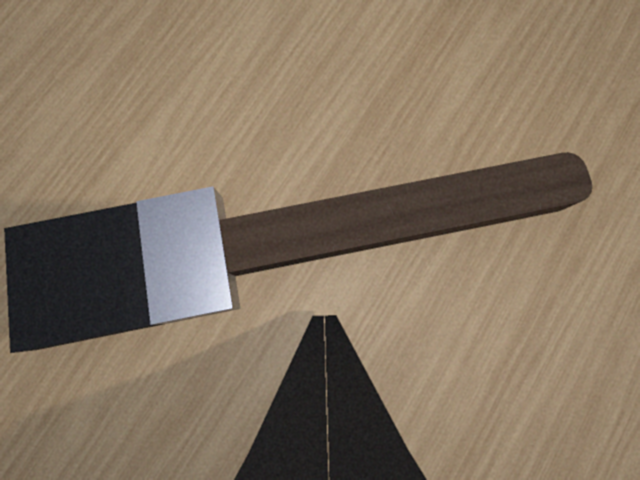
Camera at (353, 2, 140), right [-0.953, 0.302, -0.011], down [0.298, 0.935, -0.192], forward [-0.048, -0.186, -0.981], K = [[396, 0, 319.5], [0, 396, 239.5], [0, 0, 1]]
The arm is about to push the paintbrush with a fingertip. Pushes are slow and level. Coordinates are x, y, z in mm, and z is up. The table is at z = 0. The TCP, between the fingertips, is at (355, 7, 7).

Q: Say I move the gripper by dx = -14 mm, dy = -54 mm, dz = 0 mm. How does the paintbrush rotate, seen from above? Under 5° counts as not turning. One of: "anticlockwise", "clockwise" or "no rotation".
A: anticlockwise

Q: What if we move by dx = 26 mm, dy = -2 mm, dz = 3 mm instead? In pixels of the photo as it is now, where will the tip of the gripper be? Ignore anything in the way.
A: (244, 354)

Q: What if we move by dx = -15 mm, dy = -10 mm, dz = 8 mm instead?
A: (361, 289)

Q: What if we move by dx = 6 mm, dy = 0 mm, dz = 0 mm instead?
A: (306, 341)
